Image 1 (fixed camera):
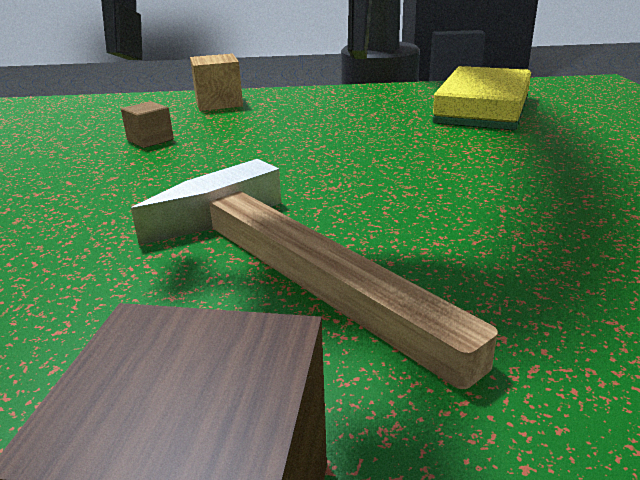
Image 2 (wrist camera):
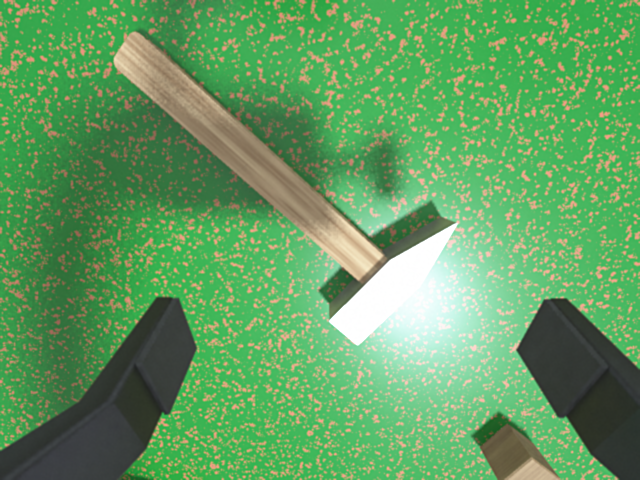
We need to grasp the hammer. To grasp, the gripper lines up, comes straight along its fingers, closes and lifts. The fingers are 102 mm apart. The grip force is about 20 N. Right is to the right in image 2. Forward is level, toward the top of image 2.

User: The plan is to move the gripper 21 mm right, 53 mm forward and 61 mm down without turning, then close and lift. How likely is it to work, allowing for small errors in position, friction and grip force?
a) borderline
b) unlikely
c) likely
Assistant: b
